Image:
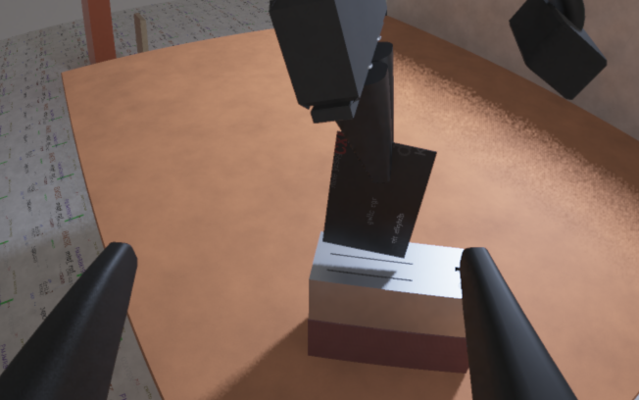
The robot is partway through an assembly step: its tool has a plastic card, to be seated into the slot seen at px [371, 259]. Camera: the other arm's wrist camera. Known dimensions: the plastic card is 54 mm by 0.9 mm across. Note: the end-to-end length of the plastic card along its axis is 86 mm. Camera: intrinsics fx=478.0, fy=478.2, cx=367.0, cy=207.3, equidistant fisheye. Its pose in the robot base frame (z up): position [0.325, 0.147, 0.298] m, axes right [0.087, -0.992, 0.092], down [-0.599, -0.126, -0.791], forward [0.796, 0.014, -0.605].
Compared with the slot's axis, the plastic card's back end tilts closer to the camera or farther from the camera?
closer
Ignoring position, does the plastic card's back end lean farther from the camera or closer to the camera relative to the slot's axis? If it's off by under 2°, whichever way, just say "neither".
closer
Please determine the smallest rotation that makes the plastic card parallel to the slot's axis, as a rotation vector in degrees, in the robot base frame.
[-4, 5, 0]
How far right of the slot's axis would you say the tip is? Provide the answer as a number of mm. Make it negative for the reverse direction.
-6
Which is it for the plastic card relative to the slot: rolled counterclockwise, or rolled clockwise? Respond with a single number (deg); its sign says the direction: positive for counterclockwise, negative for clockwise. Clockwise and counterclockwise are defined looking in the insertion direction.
-2
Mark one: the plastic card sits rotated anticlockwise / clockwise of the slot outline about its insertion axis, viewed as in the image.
clockwise
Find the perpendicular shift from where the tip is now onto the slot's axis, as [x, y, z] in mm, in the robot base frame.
[0.2, -6.0, 0.0]
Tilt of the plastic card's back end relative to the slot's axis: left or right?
right
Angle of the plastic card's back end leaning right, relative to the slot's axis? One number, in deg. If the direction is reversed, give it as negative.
4
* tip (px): [363, 250]
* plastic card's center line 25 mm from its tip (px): [369, 222]
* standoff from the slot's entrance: 7 mm
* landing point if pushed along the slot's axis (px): [362, 258]
